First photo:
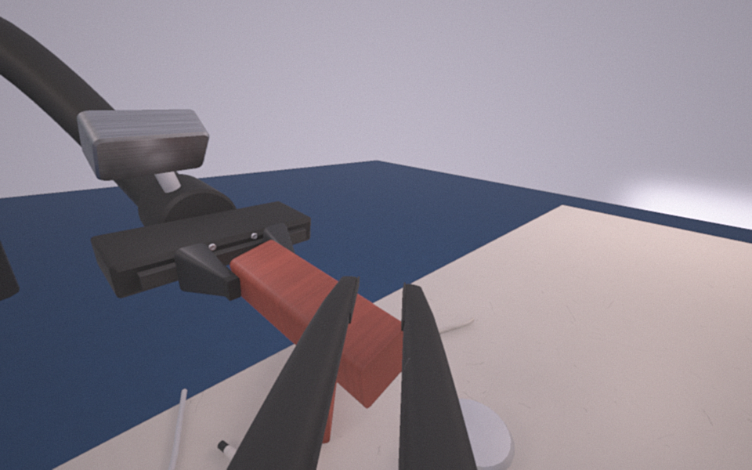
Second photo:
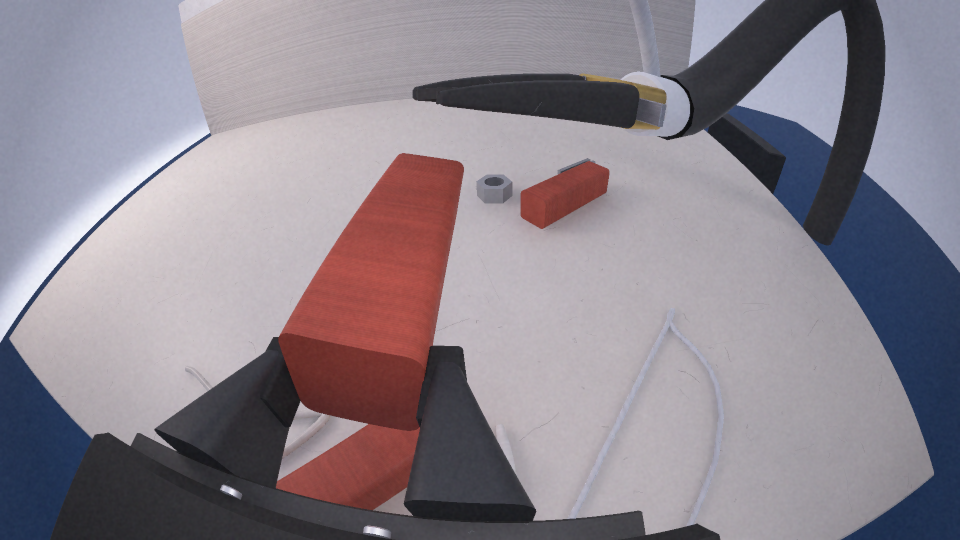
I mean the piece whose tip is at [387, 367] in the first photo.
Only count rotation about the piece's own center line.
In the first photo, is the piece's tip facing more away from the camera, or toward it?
Toward
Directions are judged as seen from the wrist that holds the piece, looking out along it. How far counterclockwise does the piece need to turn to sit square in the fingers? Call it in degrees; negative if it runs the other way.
13
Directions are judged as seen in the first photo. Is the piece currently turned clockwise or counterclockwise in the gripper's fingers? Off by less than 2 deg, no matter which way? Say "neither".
Counterclockwise
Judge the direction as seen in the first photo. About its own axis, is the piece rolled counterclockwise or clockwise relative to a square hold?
Counterclockwise
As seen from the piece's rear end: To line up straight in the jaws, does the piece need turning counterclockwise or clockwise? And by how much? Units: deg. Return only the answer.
13 deg counterclockwise
